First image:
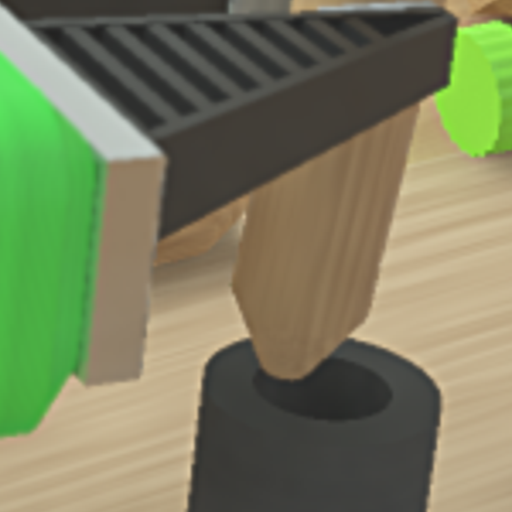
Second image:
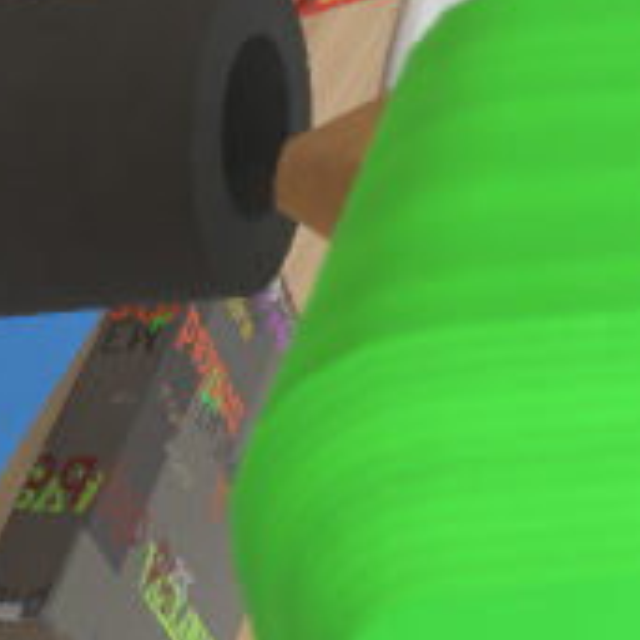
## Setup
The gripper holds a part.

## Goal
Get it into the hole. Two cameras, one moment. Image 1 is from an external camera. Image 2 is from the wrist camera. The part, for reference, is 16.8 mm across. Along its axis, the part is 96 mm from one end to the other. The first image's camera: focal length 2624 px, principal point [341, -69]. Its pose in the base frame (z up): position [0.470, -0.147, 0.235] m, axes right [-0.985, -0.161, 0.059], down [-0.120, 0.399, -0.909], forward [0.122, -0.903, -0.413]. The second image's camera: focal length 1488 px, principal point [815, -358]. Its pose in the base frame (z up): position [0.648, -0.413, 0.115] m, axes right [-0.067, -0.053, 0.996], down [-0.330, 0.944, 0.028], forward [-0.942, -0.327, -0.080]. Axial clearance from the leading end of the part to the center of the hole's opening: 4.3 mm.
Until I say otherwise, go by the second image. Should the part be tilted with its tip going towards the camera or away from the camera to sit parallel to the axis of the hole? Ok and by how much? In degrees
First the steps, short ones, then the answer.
Tip at [284, 175]
10 mm back along its center line: [397, 177]
If it were straight, that would be at [395, 165]
The difference has a component of 3.1 px away from the camera
At about 3.27 px/mm, that's 3.1 / 3.27 = 0.9 mm
Its rear end leans asin(0.9 / 10) = 5° that way, so its tip points towards the camera
So: 5 degrees away
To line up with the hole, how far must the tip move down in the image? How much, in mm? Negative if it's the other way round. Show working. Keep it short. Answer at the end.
Tip at [284, 175], hole at [258, 125]
Gap along the axis ≈ 4.3 mm
Pushed straight in, it lands at [237, 179]
Its miss has a component of 51.8 px down in the image
Scale that way ≈ 11.52 px/mm
Offset = 51.8 / 11.52 = 4.5 mm
So: -4.5
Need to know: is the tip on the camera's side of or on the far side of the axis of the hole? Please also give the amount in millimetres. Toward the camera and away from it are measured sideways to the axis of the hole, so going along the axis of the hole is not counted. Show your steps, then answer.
The second image: tip at [284, 175], hole at [258, 125]
The first image: tip at [284, 365], hole at [322, 386]
Let g be the gap along the axis, d the offset away from the second image's camera, and s the offset downward in the second image
s ≈ 4.5 mm
In the second image it looks 2.3 mm out along the axis: 0.93 g + 0.36 d - 0.01 s = 2.3
In the first image it looks -4.9 mm across the axis (right is positive): 1.0 d - 0.06 s = -4.9
Solving: g = 4.3 mm, d = -4.6 mm
So: 4.6 mm to the camera's side
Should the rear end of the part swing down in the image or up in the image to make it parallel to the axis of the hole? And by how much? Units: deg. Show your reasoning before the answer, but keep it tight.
Tip at [284, 175]
10 mm back along its center line: [397, 177]
If it were straight, that would be at [395, 165]
The difference has a component of 12.4 px down in the image
At about 11.77 px/mm, that's 12.4 / 11.77 = 1.1 mm
Its rear end leans asin(1.1 / 10) = 6° that way, so its tip points up in the image
So: 6 degrees up
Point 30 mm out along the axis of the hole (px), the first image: [352, 159]
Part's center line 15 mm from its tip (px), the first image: [309, 259]
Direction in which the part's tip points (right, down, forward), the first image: [-0.20, 0.89, 0.40]
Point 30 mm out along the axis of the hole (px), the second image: [576, 98]
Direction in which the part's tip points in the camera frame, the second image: [-1.00, -0.05, -0.06]
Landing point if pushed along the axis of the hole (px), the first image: [280, 397]
